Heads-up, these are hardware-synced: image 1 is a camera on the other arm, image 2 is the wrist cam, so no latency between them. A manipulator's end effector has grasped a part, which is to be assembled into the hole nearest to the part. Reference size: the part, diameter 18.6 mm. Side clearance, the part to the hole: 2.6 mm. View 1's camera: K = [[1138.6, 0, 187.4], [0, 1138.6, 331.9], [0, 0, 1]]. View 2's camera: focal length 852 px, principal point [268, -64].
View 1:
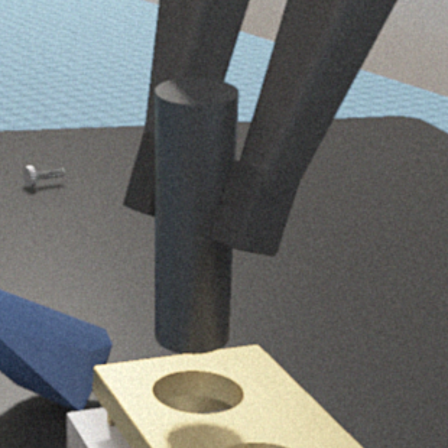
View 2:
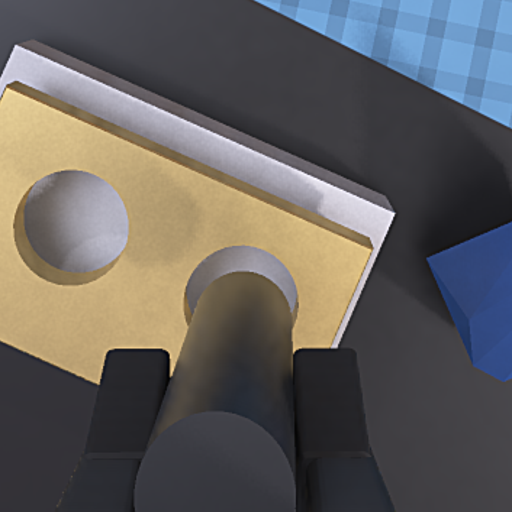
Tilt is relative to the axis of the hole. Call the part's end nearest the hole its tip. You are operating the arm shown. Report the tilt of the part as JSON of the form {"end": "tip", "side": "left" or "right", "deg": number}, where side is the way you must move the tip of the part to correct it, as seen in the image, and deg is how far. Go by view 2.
{"end": "tip", "side": "left", "deg": 2.0}

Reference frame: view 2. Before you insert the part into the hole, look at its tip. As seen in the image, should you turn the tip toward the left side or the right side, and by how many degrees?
The left side, 2.0 degrees

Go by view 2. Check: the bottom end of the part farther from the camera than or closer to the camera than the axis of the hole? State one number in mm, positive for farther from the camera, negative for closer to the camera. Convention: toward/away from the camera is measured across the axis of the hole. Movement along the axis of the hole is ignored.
-3

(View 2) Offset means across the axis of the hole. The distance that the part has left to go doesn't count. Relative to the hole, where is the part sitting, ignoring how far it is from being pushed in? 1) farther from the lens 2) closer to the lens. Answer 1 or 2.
2

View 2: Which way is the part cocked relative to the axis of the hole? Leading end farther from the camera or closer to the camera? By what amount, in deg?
5.2° farther

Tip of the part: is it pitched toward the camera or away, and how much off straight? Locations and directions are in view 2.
Away, 5.2°

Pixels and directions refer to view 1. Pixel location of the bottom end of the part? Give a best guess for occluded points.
[192, 335]

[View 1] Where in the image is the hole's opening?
[198, 391]

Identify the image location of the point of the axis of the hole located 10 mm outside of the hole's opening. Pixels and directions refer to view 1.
[200, 356]

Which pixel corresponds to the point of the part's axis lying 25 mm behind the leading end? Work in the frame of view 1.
[193, 245]

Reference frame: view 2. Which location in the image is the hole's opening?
[240, 303]

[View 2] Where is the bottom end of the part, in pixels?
[242, 322]

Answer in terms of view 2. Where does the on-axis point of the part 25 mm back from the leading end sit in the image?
[234, 372]

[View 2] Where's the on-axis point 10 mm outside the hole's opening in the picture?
[239, 323]

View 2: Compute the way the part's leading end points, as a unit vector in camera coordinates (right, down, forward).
[0.02, 0.13, 0.99]

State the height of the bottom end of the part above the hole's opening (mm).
17

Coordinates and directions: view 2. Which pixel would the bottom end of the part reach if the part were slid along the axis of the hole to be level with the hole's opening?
[244, 289]

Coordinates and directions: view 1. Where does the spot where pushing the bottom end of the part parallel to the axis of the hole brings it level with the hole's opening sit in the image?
[188, 394]

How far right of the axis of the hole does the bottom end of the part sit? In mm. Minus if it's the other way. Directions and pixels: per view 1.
-2

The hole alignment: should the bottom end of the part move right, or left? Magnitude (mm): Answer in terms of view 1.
2 mm right

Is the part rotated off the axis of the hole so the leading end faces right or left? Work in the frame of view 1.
right
